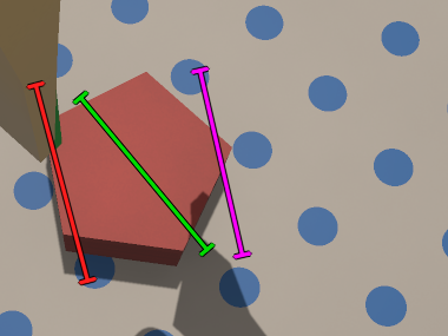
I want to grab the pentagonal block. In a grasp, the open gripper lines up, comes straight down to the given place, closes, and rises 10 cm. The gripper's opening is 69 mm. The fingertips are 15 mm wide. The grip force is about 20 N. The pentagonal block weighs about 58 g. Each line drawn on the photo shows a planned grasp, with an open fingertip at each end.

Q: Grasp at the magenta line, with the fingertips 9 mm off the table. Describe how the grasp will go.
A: It slips out as the fingers close.
